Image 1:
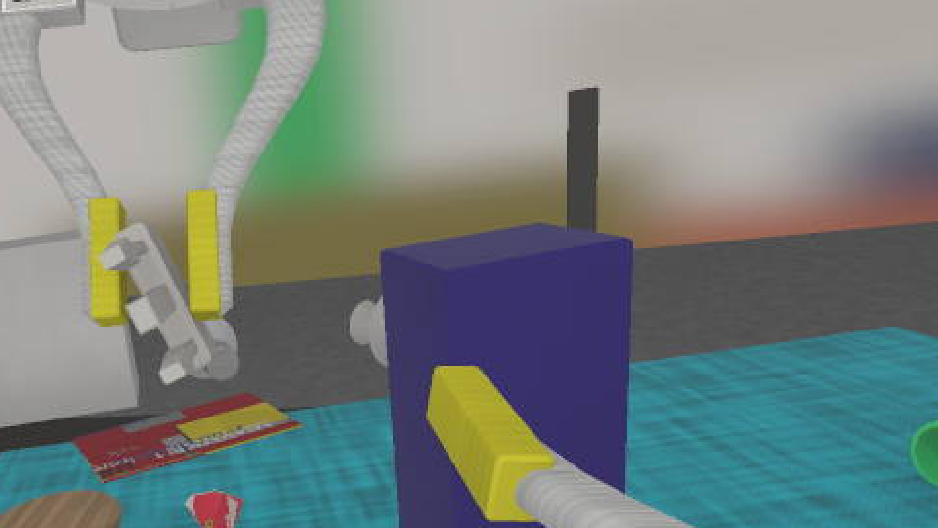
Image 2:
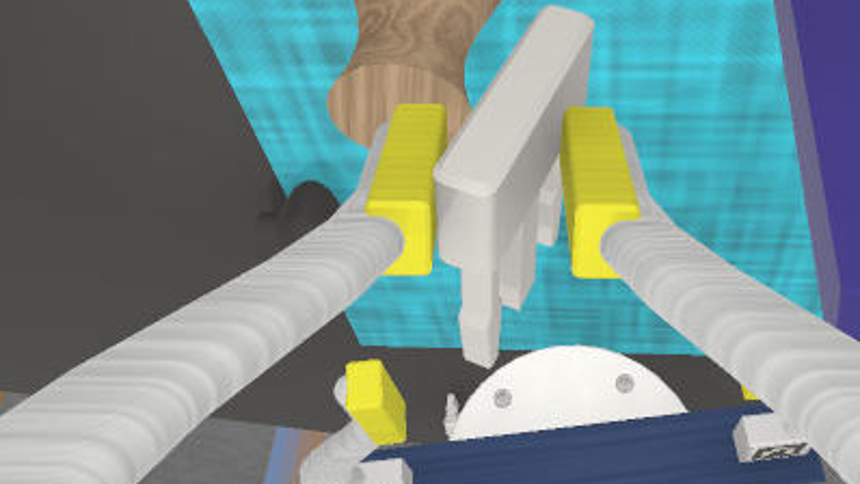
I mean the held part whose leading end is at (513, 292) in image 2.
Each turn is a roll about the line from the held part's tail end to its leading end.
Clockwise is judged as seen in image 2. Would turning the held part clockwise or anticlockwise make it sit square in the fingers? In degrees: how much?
23° anticlockwise
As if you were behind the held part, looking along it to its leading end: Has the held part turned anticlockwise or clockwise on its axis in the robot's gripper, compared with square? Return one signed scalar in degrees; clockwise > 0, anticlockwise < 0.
23
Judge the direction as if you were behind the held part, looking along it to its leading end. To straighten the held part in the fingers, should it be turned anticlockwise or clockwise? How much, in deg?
23° anticlockwise
